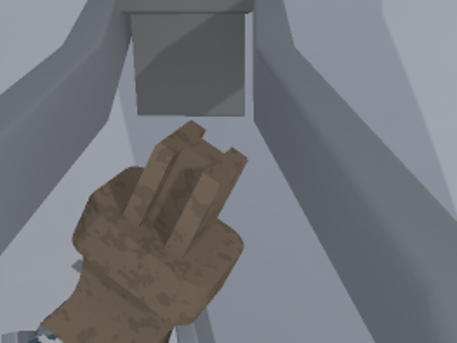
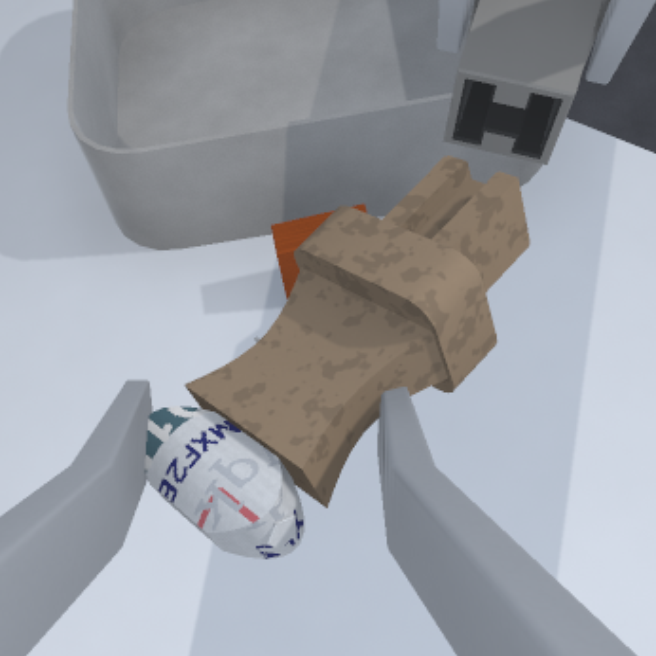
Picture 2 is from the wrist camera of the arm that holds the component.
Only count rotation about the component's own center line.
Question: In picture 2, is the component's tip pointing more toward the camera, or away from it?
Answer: Away
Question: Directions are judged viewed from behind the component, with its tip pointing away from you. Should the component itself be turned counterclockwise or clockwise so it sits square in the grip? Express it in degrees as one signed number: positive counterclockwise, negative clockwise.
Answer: -24
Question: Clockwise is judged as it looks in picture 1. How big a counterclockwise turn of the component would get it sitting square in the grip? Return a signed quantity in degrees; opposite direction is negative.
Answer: 24
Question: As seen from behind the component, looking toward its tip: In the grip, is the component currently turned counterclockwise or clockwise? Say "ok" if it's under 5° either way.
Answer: Counterclockwise
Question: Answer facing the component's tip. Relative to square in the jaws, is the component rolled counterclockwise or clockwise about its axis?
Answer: Clockwise
